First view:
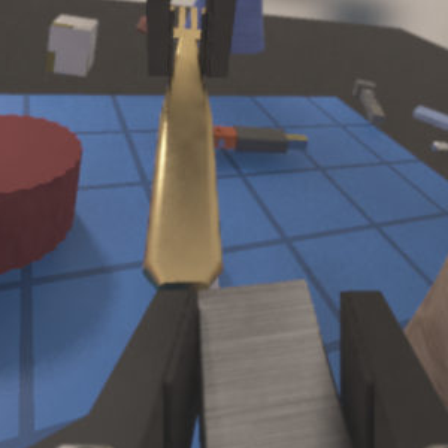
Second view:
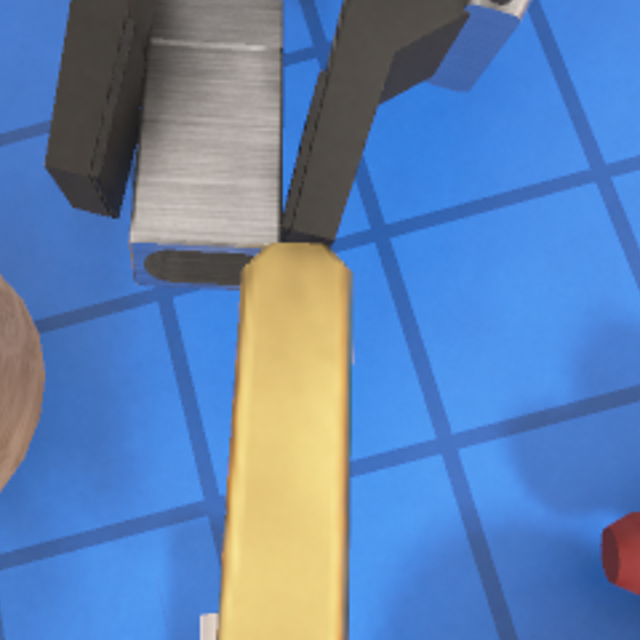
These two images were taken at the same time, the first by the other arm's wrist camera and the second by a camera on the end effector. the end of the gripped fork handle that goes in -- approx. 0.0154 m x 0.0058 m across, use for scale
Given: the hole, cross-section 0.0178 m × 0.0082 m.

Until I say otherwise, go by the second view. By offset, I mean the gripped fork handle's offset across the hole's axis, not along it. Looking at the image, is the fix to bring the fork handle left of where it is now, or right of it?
The fix is to bring it left.
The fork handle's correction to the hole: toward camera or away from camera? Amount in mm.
Away from camera, 6 mm.
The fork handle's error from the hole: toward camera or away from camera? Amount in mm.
Toward camera, 6 mm.
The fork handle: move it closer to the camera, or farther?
Farther
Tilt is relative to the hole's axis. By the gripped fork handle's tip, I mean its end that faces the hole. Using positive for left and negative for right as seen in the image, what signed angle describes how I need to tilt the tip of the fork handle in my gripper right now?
2°
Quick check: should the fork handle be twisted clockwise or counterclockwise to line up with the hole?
clockwise
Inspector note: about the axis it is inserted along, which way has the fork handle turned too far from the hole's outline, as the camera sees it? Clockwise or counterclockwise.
counterclockwise
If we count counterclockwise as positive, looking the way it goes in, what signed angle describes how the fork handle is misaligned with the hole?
4°
